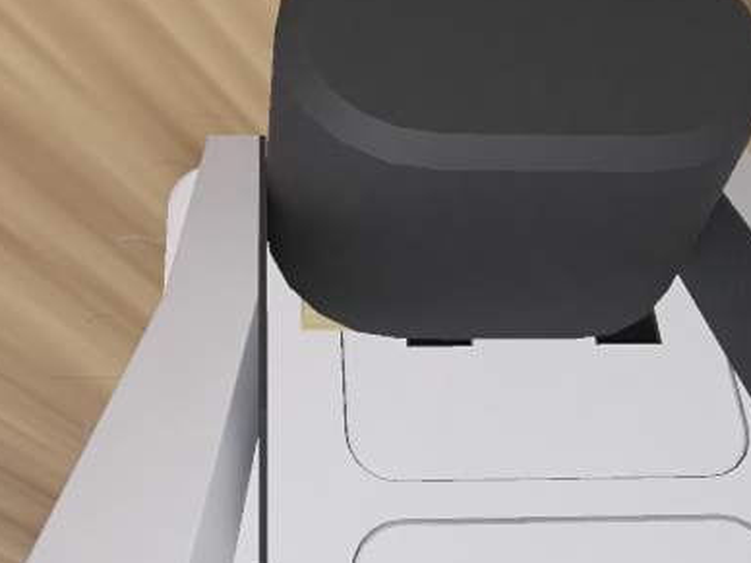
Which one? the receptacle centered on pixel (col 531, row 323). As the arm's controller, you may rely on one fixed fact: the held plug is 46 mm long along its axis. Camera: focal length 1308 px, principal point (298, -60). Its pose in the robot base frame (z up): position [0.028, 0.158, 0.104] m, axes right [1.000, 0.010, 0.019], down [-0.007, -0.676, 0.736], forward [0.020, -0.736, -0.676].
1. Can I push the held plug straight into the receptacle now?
No. Swing the held plug's back end 2 degrees left, pivoting on its leading end. Shift the held plug 9 mm right and 14 mm to the far side. Then push it straight in.

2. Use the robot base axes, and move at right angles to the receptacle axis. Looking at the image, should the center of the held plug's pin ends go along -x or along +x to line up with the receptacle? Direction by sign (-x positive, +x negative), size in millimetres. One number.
-13

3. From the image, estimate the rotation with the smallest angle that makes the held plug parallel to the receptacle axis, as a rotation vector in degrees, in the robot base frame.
[0, 0, 2]

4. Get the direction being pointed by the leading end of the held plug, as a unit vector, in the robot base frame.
[-0.04, -1.00, 0.00]

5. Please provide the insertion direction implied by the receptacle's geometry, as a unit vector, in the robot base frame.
[0.00, -1.00, 0.00]

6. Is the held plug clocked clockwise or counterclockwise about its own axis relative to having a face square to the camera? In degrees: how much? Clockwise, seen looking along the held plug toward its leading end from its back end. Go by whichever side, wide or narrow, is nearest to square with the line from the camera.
20 degrees counterclockwise
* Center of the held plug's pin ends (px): (443, 314)
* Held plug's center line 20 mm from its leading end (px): (474, 208)
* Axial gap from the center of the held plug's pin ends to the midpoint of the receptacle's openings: 23 mm
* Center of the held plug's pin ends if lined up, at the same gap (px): (563, 220)
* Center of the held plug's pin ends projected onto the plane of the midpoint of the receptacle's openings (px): (424, 412)
